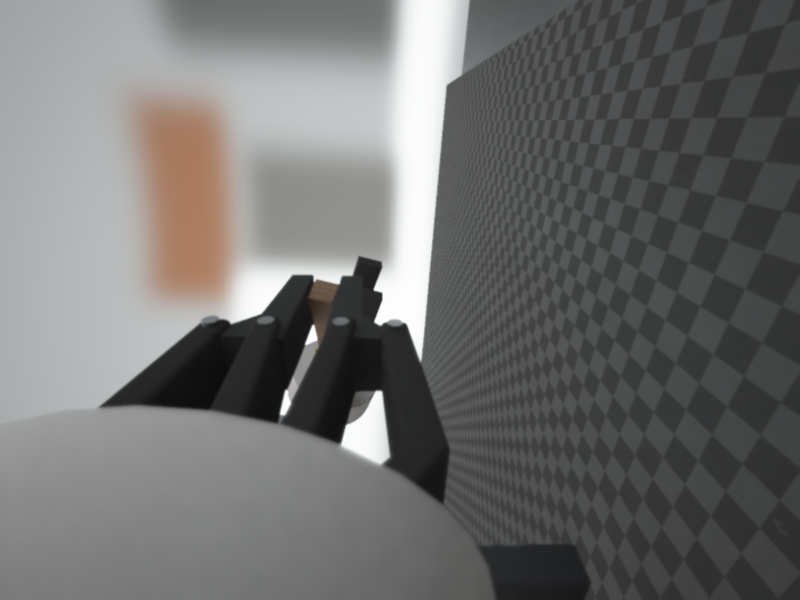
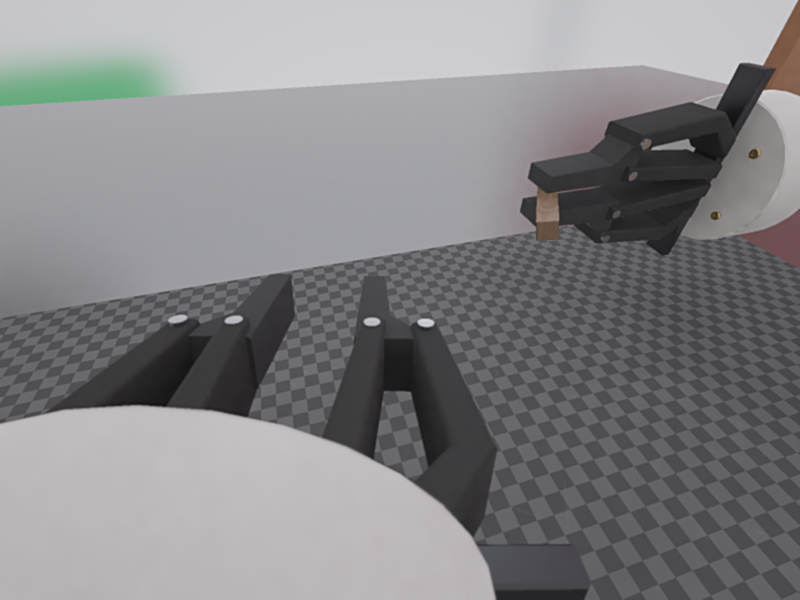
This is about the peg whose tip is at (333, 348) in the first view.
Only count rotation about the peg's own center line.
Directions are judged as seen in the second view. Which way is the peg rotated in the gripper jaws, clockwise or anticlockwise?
anticlockwise
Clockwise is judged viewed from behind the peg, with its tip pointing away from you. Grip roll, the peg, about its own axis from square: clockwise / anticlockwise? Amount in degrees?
clockwise, 13°
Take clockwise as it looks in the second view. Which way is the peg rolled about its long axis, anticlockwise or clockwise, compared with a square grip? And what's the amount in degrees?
anticlockwise, 13°
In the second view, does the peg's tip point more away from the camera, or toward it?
toward
